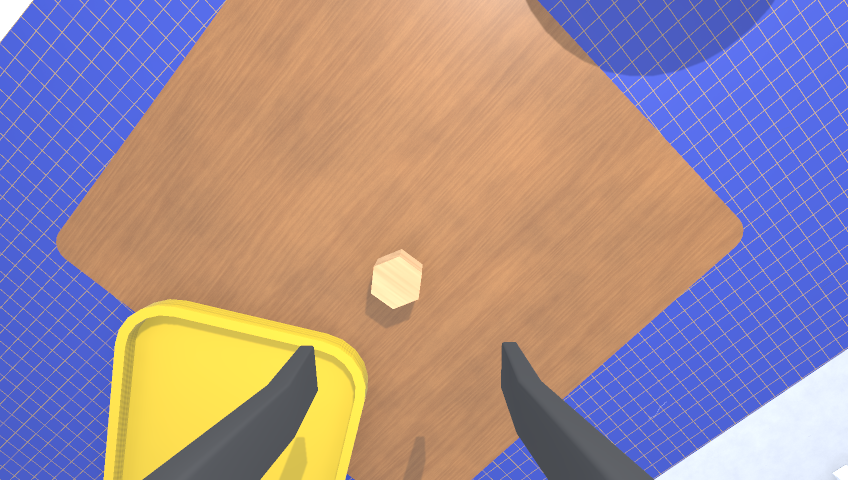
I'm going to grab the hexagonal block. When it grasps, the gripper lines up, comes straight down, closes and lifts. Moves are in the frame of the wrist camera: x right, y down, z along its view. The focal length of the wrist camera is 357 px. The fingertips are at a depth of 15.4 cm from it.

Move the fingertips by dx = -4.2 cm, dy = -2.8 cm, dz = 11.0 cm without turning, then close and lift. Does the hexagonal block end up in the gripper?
No.

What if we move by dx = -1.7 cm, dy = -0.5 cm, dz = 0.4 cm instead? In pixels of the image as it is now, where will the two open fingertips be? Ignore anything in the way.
(279, 354) and (460, 351)

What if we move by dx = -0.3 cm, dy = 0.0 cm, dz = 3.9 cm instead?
(332, 342) and (479, 340)

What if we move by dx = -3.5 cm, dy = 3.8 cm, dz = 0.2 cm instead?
(238, 454) and (420, 452)

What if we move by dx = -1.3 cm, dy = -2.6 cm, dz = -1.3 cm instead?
(274, 316) and (476, 312)

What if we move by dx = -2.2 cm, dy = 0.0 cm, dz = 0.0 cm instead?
(265, 369) and (450, 365)

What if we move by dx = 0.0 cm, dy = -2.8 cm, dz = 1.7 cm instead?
(326, 297) and (493, 294)

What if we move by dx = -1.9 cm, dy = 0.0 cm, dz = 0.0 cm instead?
(271, 369) and (456, 365)
